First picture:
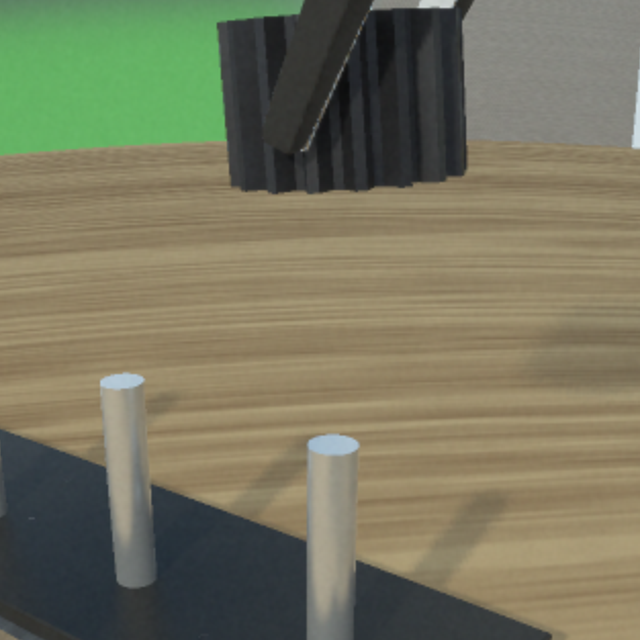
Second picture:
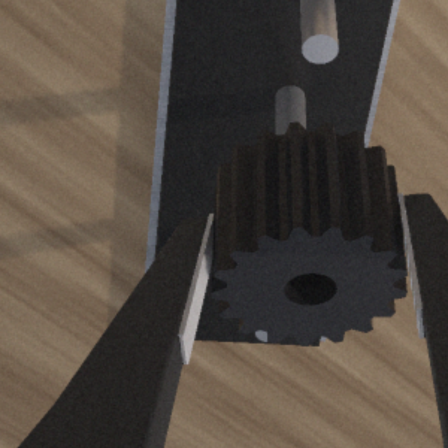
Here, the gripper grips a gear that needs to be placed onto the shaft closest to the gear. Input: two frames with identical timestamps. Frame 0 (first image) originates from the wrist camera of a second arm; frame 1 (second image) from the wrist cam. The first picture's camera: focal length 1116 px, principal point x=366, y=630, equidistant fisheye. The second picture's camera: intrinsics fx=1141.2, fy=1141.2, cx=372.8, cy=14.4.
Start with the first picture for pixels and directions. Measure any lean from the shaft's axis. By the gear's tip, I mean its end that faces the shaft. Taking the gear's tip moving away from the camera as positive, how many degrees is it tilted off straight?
-2°
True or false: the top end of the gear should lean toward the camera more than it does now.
True
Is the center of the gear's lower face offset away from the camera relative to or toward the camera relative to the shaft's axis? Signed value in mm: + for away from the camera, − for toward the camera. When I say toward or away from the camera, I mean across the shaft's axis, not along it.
+3.8
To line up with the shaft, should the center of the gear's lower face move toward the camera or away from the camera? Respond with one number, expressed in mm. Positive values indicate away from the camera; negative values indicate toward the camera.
-3.8
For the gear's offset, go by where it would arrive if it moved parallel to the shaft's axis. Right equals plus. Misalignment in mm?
1.3 mm
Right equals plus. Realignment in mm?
-1.3 mm
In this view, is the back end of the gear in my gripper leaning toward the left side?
Yes
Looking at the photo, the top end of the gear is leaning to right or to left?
left
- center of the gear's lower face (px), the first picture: x=348, y=175
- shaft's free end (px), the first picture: x=333, y=444
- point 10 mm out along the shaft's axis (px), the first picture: x=334, y=380
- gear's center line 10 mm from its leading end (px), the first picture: x=344, y=104
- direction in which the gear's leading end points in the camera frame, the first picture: [0.05, 0.86, 0.51]
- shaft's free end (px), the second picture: x=320, y=49
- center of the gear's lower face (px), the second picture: x=306, y=184
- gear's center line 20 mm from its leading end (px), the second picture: x=310, y=276
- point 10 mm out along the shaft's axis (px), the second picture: x=322, y=79
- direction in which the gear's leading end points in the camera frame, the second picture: [-0.08, -0.65, 0.76]
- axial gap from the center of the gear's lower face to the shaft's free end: 39.1 mm
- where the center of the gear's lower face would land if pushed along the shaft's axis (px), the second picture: x=301, y=52
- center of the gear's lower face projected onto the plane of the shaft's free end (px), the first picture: x=342, y=434
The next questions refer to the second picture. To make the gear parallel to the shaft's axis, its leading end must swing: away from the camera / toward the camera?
away
